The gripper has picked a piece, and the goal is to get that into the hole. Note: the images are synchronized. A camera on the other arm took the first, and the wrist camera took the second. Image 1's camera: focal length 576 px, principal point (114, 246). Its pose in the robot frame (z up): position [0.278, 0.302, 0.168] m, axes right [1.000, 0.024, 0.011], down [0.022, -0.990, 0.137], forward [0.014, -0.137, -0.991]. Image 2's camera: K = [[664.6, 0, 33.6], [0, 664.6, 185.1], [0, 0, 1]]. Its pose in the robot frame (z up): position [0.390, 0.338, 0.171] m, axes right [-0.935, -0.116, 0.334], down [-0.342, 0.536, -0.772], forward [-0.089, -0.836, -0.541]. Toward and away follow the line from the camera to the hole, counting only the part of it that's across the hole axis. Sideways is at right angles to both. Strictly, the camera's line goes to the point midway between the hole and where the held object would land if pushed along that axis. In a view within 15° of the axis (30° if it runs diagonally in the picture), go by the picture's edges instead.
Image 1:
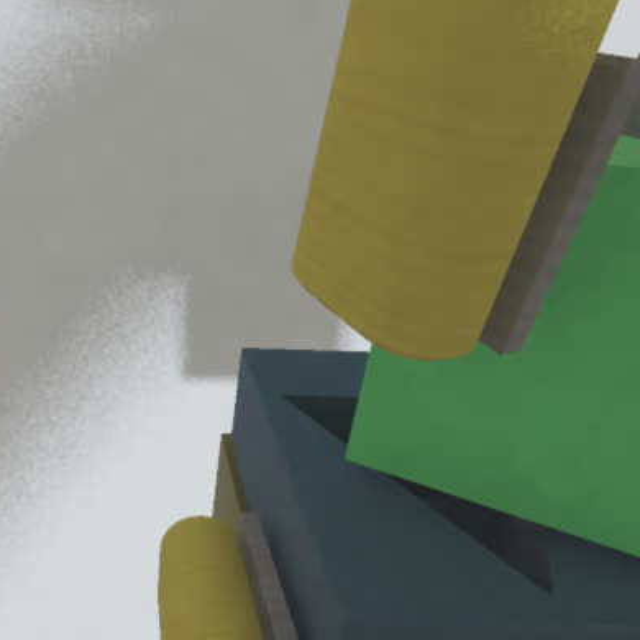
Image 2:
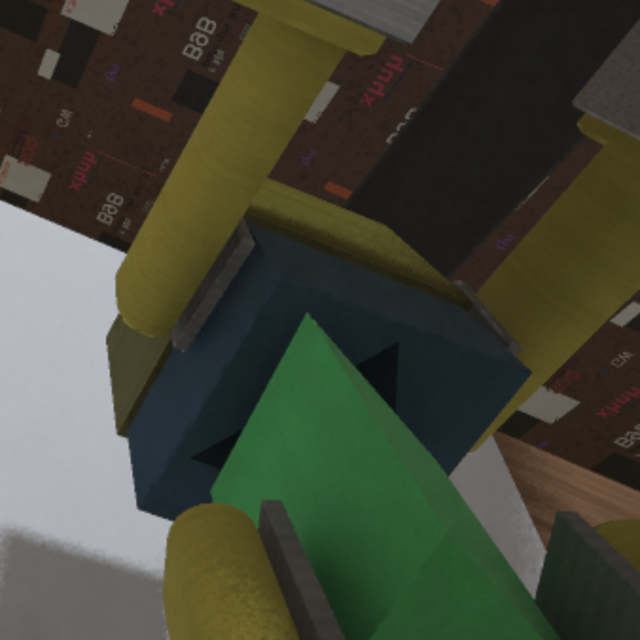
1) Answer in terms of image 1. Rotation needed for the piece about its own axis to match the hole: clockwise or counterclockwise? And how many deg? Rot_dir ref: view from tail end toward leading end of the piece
Clockwise, 34°
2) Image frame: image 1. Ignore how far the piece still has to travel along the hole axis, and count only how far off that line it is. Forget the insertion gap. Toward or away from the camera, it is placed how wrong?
Too much toward the camera
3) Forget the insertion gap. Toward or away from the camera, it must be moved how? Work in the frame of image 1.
Away from the camera
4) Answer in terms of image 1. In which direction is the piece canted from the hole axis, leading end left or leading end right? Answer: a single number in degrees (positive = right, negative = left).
-1
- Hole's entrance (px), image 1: (440, 447)
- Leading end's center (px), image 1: (504, 458)
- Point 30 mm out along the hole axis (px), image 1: (500, 232)
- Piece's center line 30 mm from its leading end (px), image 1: (587, 227)
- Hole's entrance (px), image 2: (324, 446)
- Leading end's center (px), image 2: (317, 425)
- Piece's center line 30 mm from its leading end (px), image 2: (410, 608)
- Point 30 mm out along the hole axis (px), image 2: (419, 628)
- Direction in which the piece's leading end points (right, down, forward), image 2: [0.05, -0.34, 0.94]
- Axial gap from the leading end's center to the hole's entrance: 2 mm
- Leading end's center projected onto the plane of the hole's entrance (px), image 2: (311, 415)
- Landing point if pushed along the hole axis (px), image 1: (499, 474)
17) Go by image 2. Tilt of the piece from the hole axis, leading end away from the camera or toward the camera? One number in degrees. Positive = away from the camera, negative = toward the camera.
1
